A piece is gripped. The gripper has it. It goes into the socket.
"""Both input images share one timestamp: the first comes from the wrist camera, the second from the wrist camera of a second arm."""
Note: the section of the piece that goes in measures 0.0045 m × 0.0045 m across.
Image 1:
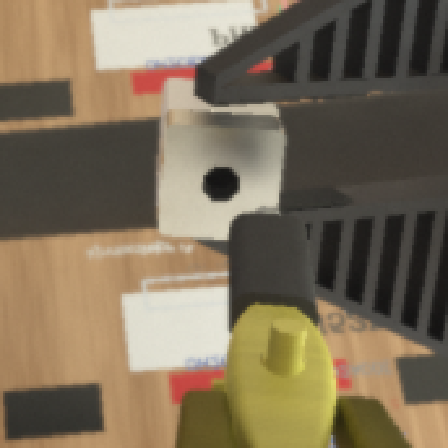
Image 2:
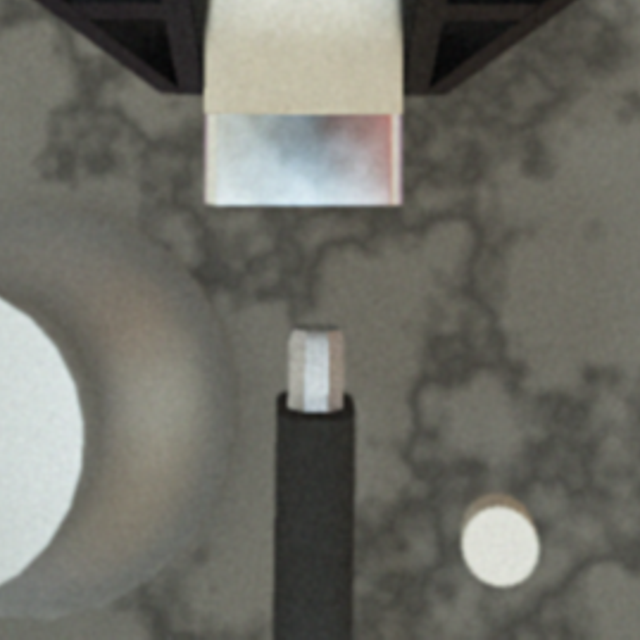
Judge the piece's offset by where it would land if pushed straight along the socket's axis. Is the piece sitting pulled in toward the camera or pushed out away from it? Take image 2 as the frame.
Pulled in toward the camera, 5.5 mm.
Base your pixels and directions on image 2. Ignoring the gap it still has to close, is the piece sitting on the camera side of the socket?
Yes
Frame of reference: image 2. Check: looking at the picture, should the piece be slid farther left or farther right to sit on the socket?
Farther left
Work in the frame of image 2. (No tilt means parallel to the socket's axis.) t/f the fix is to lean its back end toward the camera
true
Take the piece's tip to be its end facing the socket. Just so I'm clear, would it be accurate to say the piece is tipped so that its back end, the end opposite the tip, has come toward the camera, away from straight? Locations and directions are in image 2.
No
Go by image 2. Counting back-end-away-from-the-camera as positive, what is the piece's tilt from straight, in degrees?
3.3 degrees
